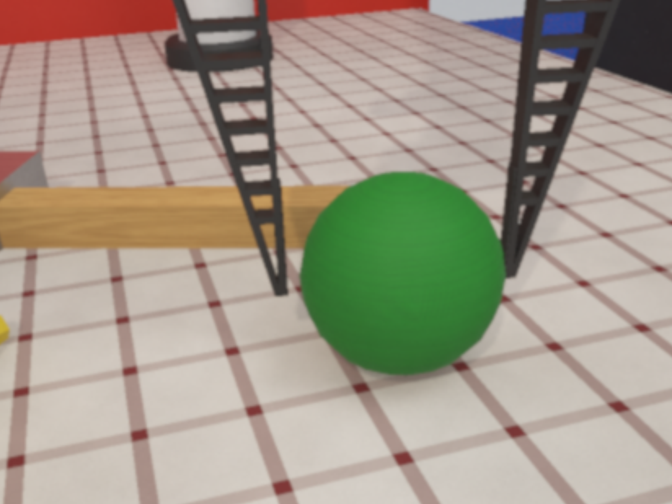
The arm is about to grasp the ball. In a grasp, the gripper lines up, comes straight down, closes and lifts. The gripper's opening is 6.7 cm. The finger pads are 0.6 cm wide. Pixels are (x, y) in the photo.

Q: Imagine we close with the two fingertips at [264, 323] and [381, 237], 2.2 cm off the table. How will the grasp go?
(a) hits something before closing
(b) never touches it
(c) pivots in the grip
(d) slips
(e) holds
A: d
